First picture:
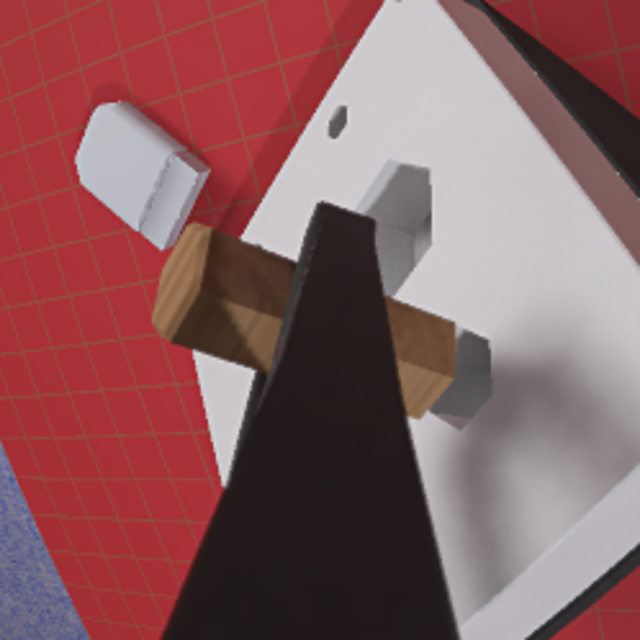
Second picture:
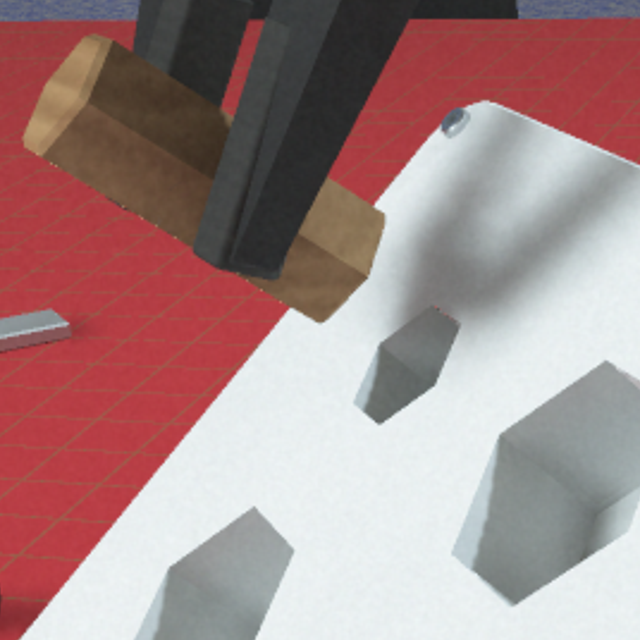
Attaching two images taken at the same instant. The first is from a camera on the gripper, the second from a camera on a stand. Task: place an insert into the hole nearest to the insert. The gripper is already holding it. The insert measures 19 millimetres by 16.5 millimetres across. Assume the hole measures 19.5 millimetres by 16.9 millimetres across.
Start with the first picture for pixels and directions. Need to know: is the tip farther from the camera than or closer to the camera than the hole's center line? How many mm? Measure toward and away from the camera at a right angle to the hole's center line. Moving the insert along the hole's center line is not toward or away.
7 mm closer

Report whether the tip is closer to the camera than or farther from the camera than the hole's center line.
closer

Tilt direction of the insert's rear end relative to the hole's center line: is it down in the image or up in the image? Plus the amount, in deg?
7 degrees up

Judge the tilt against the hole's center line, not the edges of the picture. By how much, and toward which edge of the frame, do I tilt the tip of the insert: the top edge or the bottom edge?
7° toward the top edge

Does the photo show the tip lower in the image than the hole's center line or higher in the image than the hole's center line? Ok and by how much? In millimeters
1 mm higher

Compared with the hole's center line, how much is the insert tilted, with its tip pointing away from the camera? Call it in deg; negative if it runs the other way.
-4

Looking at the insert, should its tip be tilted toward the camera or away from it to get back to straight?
away

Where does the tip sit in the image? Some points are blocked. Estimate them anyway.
(427, 366)

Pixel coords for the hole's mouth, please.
(458, 377)

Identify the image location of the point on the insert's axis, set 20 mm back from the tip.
(321, 329)

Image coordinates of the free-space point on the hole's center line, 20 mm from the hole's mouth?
(366, 360)

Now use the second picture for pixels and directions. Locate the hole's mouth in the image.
(406, 364)

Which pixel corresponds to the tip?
(345, 266)

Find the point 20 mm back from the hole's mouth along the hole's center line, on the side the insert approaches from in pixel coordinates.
(298, 275)

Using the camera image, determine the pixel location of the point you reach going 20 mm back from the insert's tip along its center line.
(221, 189)

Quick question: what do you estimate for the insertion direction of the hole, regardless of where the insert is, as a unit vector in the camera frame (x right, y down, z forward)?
[0.67, 0.58, 0.46]

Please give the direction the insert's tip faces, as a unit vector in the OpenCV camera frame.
[0.76, 0.49, 0.43]

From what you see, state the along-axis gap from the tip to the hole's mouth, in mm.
13

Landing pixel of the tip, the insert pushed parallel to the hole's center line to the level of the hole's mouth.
(413, 323)

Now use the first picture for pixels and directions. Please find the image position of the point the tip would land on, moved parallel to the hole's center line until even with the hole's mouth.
(486, 376)

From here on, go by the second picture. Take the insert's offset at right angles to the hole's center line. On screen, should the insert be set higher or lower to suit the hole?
lower
